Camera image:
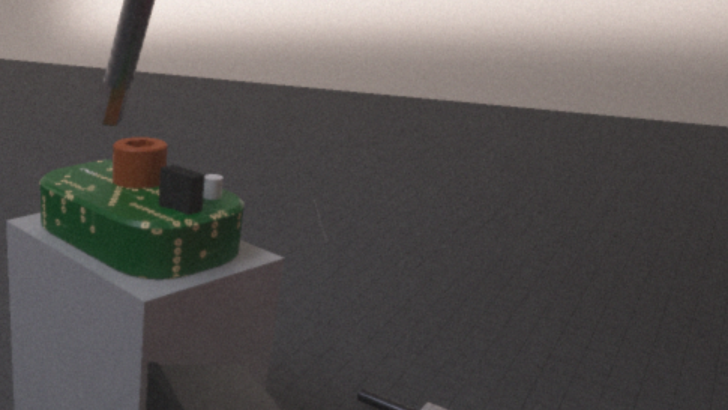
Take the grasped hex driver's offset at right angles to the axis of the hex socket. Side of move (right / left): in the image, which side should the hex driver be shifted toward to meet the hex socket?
Right
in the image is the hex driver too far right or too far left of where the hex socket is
too far left
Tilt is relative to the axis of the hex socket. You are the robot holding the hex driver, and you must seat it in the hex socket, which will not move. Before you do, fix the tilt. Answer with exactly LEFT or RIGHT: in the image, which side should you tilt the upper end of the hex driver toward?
LEFT
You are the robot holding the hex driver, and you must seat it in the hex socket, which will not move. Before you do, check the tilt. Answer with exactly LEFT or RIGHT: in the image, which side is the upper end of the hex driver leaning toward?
RIGHT
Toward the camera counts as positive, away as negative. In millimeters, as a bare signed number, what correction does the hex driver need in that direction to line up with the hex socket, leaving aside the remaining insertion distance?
9.6
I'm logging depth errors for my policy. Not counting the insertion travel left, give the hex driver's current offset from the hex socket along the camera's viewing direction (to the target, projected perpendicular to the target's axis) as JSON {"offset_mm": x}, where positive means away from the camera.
{"offset_mm": 9.6}
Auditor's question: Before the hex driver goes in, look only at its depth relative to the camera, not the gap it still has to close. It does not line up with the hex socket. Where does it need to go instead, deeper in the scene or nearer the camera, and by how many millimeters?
Nearer the camera, 9.6 mm
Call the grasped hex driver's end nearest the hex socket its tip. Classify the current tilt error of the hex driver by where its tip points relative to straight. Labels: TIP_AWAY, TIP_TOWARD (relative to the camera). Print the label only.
TIP_AWAY
